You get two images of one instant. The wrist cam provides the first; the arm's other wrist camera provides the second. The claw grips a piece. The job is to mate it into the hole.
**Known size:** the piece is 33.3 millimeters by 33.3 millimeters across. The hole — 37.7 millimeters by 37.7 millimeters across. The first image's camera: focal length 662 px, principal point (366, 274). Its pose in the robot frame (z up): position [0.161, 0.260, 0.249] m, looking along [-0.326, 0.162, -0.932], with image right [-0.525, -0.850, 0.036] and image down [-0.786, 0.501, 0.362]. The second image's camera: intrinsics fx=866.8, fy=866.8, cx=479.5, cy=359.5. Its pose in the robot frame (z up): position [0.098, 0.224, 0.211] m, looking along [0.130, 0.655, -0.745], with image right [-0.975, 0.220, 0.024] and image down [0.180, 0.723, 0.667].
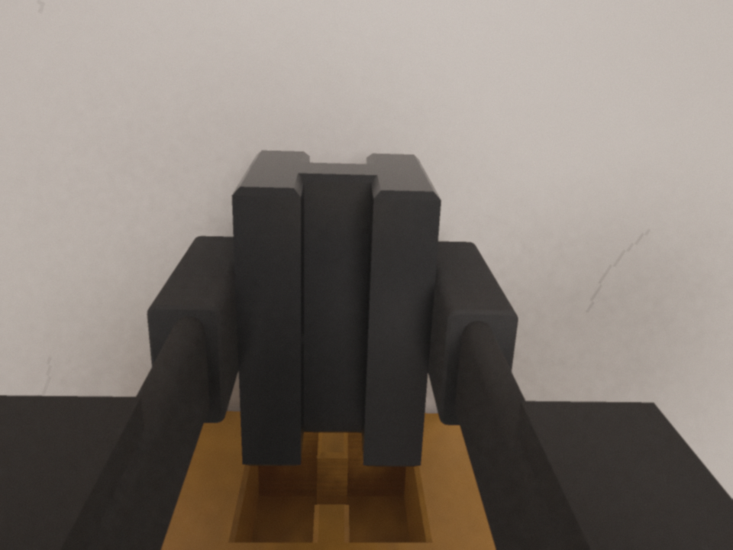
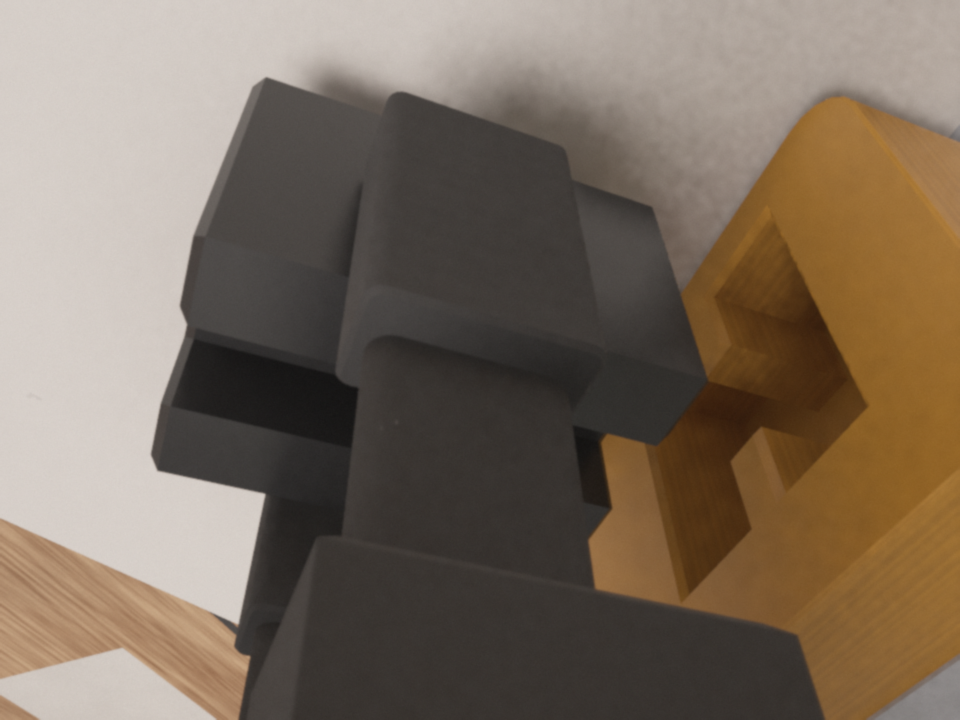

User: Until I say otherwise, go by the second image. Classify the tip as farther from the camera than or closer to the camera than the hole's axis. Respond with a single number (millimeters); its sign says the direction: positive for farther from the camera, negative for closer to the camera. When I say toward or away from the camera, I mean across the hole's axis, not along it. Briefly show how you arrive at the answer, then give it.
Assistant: The second image: tip at (620, 381), hole at (724, 399)
The first image: tip at (333, 419), hole at (332, 476)
Let g be the gap along the axis, d the offset away from the second image's camera, and s the offset downward in the second image
s ≈ 1.4 mm
In the second image it looks 13.1 mm out along the axis: 0.86 g + 0.51 d = 13.1
In the first image it looks -0.1 mm across the axis (right is positive): -0.62 d - 0.79 s = -0.1
Solving: g = 16.2 mm, d = -1.6 mm
Answer: -1.6

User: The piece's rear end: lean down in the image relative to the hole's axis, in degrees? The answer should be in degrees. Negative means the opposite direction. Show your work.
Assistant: Tip at (620, 381)
50 mm back along its center line: (232, 275)
If it were straight, that would be at (232, 275)
The difference has a component of 0.0 px up in the image
At about 8.7 px/mm, that's 0.0 / 8.7 = 0.0 mm
Its rear end leans asin(0.0 / 50) = 0° that way
Answer: 0

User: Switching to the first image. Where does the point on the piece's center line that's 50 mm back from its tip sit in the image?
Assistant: (337, 186)

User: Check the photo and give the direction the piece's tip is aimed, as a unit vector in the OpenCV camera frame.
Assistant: [-0.03, 0.93, 0.36]

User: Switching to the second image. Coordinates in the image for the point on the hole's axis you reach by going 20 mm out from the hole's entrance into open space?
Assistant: (592, 363)

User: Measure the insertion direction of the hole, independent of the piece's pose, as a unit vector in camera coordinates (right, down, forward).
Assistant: [0.93, 0.25, 0.26]

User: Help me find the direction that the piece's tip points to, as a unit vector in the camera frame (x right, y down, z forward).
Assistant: [0.93, 0.25, 0.26]

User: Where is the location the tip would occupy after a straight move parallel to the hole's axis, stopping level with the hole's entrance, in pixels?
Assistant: (728, 411)

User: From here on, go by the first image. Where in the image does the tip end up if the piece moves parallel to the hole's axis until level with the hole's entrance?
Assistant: (331, 483)
